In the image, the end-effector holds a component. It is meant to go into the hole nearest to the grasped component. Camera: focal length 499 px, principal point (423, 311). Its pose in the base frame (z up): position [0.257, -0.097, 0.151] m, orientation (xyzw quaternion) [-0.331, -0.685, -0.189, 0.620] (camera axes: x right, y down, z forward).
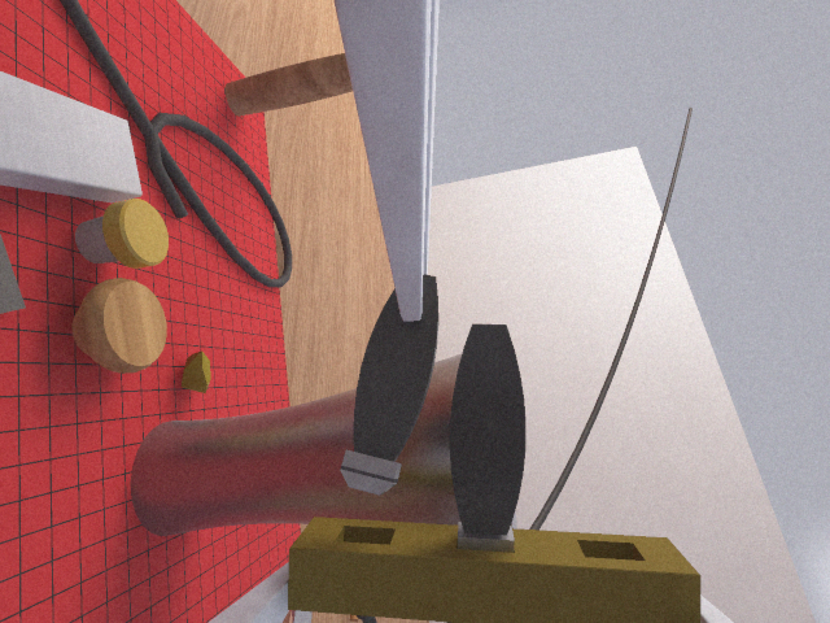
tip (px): (365, 490)
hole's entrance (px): (366, 534)
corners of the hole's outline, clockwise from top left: (344, 525), (395, 528), (390, 544), (334, 541)
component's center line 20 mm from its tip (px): (384, 418)
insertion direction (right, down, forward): [-0.02, 1.00, -0.01]
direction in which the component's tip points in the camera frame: [-0.24, 0.93, -0.30]
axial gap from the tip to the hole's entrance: 12.8 mm
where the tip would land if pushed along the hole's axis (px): (364, 537)
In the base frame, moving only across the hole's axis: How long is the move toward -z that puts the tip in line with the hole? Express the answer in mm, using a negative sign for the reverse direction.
+0.2
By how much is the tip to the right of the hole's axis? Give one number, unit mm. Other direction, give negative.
-0.3
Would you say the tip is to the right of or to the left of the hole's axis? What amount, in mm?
0.3 mm left
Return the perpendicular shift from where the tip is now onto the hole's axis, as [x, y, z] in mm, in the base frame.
[-1.3, 1.3, -0.2]
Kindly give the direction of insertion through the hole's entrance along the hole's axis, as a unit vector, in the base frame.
[0.69, 0.70, -0.17]
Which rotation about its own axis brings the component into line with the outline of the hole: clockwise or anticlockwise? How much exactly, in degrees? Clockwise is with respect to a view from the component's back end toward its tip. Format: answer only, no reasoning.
0 degrees
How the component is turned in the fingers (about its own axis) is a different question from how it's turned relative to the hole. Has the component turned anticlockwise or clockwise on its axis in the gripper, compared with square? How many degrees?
4 degrees clockwise
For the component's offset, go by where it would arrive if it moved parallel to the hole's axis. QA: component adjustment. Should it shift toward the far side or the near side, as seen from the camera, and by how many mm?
Far side, 1.8 mm
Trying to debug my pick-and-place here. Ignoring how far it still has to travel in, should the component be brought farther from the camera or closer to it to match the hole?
Farther
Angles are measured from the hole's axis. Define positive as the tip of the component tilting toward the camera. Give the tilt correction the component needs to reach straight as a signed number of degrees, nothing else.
-16
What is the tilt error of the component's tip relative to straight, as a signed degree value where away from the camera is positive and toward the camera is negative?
-16°
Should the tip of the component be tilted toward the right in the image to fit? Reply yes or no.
yes
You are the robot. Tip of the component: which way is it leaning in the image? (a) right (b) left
b
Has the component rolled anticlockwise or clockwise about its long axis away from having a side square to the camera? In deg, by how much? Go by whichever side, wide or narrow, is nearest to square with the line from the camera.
9 degrees clockwise
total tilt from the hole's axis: 21 degrees
